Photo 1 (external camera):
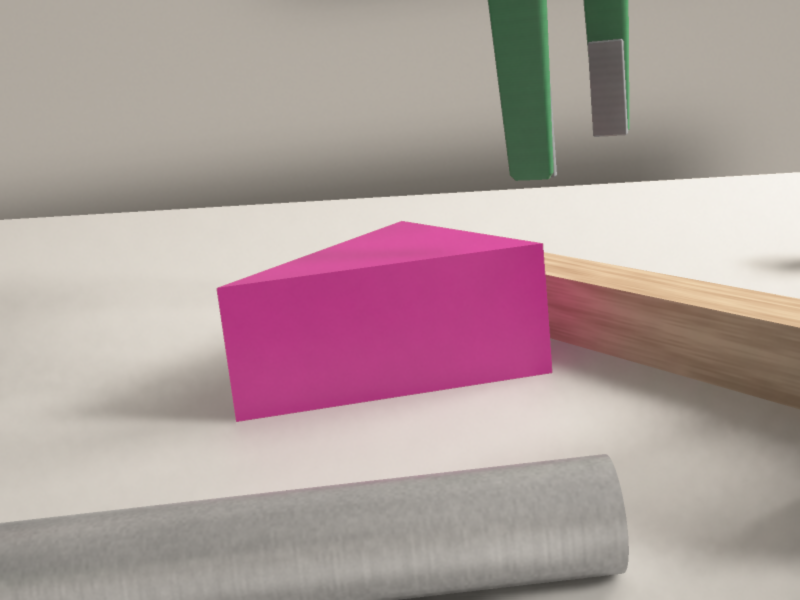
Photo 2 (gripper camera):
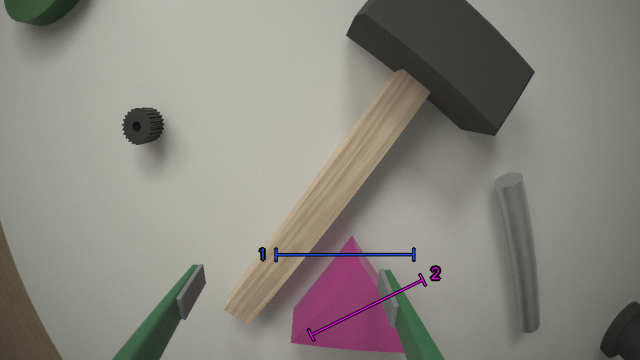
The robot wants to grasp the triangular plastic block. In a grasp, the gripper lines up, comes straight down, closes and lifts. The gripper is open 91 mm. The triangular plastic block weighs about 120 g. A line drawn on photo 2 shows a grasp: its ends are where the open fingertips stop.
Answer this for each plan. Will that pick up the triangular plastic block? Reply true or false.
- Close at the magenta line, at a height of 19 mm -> true
